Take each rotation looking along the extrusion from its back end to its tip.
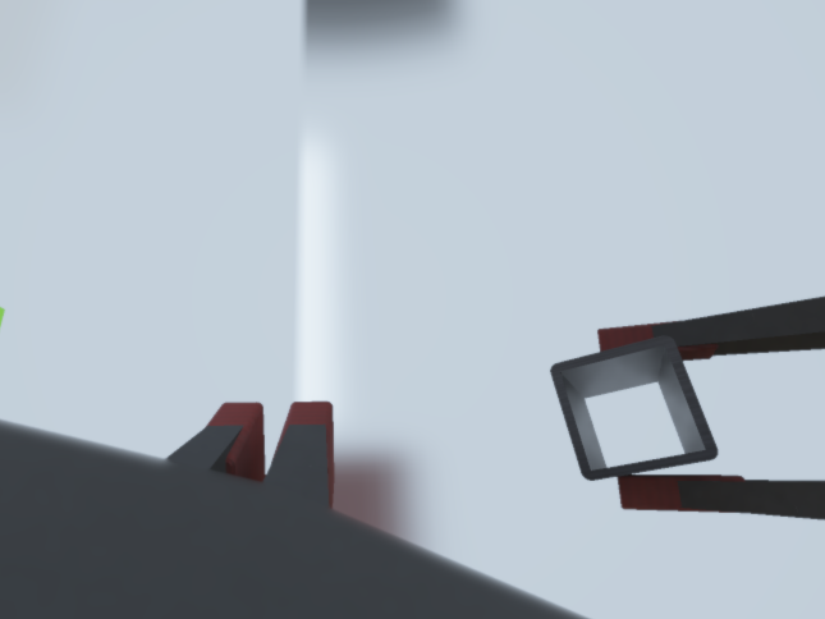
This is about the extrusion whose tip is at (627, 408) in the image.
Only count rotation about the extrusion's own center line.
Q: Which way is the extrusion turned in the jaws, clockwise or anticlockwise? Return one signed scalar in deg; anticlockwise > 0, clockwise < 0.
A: -10
